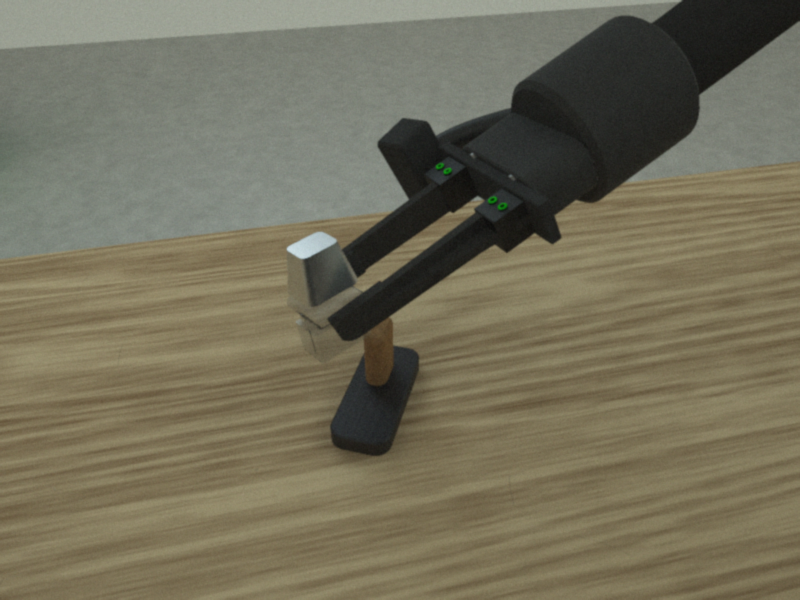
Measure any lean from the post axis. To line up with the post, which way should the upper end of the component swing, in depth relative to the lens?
Toward the lens
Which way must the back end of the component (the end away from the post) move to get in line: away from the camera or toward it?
Toward it
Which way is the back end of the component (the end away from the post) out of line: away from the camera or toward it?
Away from the camera
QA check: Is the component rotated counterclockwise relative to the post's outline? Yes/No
No
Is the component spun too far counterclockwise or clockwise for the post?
Clockwise
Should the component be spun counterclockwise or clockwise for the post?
Counterclockwise
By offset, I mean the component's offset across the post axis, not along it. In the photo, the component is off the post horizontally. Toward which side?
The left side
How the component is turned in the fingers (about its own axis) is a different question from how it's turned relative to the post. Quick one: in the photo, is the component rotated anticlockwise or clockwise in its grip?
It's rotated anticlockwise in its grip.
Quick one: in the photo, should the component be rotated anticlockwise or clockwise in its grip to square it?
It should be rotated clockwise in its grip.
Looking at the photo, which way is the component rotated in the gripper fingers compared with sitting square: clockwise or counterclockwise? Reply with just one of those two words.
counterclockwise
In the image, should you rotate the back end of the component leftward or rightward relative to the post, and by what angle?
Rightward, 8°
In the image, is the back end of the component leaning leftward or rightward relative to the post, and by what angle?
Leftward, 8°
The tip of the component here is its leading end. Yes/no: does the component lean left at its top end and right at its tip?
yes
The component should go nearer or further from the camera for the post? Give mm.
Further, 17.2 mm.
